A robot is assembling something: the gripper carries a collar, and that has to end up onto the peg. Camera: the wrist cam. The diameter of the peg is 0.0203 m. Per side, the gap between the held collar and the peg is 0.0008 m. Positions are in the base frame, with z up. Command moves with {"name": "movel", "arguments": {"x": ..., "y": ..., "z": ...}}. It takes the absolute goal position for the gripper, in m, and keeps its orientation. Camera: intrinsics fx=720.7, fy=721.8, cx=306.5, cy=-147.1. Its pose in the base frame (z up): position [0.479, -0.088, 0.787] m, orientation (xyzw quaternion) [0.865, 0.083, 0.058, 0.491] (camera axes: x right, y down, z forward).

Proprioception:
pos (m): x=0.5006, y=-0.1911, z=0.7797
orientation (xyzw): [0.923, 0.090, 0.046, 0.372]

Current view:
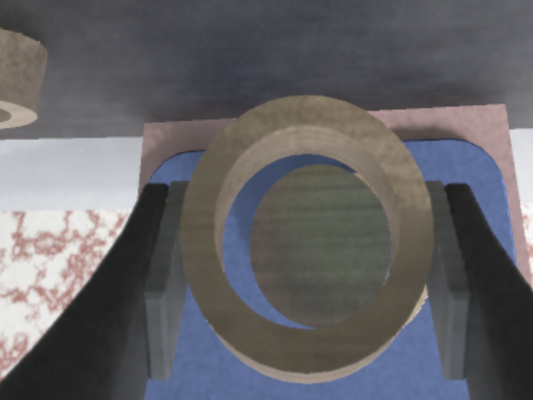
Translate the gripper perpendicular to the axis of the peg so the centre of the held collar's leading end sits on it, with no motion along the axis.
{"name": "movel", "arguments": {"x": 0.5007, "y": -0.1911, "z": 0.7794}}
